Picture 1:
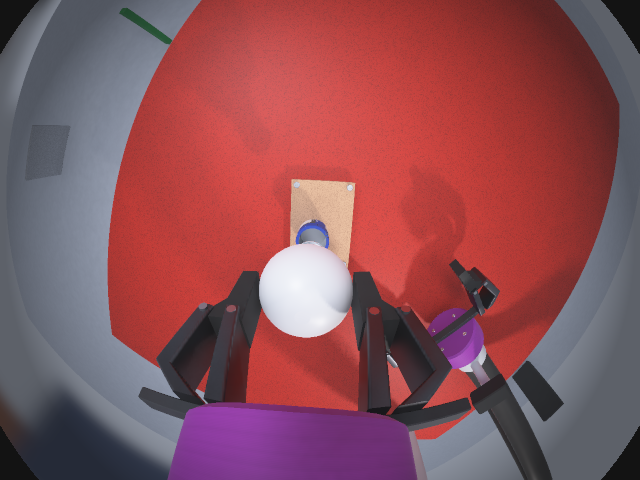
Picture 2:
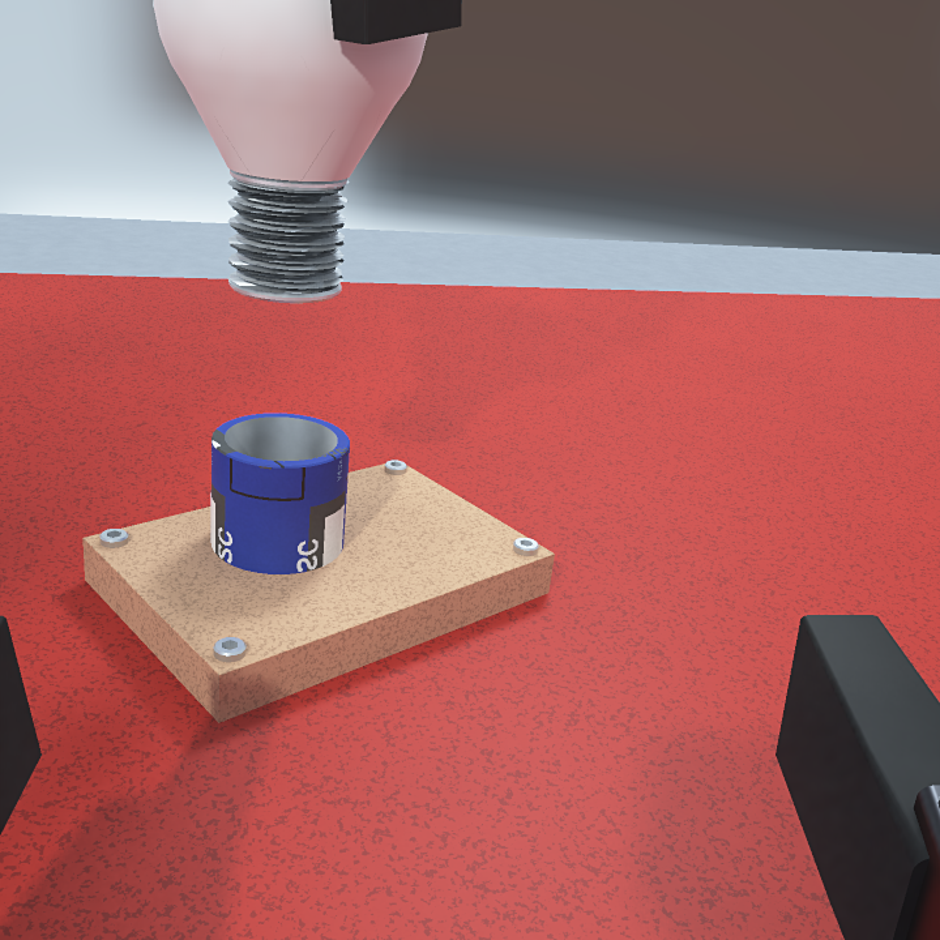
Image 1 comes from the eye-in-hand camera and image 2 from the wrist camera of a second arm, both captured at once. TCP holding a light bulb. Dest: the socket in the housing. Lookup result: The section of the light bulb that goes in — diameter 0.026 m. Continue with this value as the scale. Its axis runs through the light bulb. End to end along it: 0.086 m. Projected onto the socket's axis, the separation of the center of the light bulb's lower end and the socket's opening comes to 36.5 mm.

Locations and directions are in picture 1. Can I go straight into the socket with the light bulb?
Yes. It's lined up and straight, so slide it straight in.
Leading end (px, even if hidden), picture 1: (310, 255)
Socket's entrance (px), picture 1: (312, 241)
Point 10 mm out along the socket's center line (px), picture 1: (312, 245)
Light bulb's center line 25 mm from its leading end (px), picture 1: (308, 267)
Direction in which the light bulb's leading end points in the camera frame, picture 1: [0.01, -0.29, 0.96]
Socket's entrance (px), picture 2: (281, 438)
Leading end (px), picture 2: (285, 288)
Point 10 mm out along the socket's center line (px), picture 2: (283, 399)
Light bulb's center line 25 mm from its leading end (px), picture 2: (289, 175)
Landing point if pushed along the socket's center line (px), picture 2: (280, 437)
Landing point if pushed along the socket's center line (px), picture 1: (312, 241)
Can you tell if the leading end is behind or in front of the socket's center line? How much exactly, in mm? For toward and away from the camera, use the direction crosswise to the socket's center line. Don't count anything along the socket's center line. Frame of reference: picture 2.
Behind, 0.2 mm
